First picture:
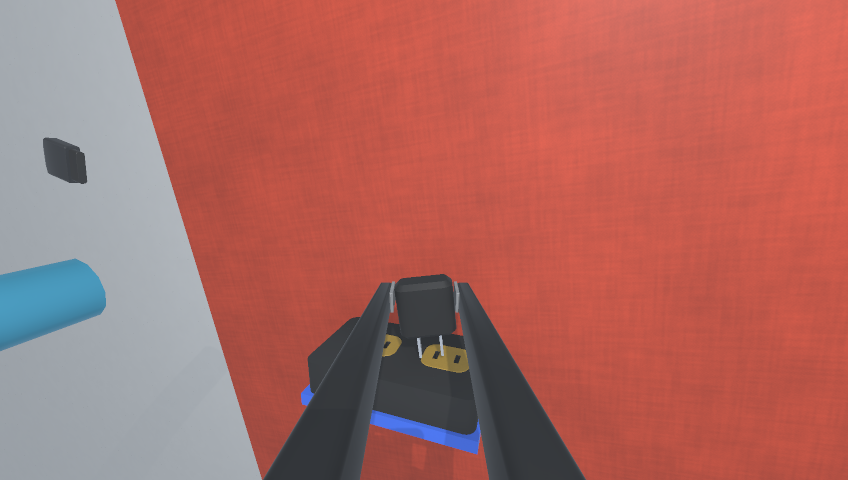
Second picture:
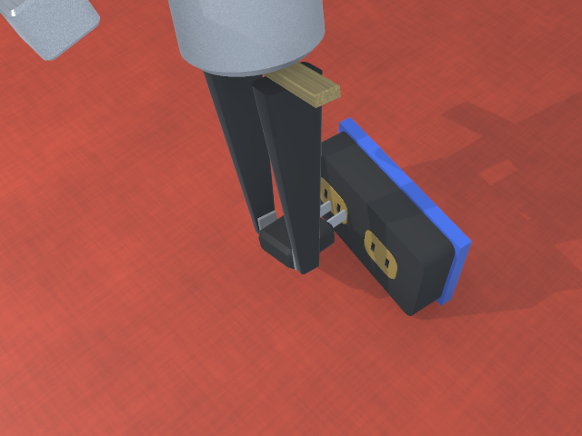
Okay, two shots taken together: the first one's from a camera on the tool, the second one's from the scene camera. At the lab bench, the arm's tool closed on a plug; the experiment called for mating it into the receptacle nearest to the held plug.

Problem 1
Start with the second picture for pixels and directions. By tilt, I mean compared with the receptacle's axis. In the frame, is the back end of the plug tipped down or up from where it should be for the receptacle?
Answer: down
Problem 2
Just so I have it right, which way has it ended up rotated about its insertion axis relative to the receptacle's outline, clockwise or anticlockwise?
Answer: Anticlockwise
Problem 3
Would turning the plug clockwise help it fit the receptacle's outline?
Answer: Yes.
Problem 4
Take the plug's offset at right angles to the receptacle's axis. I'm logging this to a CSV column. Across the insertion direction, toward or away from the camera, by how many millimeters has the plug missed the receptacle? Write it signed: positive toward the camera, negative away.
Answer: 6.8
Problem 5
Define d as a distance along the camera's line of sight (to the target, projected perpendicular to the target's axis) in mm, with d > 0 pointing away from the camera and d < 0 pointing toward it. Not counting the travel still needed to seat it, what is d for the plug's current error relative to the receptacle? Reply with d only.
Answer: -6.8
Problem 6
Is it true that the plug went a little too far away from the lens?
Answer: No
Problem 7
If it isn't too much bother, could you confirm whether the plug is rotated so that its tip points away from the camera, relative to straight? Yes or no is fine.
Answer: Yes
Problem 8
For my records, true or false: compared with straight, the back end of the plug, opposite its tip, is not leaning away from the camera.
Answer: True
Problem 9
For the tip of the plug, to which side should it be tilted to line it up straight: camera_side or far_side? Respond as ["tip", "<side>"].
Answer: ["tip", "camera_side"]
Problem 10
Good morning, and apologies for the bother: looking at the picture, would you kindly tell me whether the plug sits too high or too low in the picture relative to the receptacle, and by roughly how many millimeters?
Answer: Too low, by 5.8 mm
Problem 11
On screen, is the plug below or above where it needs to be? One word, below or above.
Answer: below
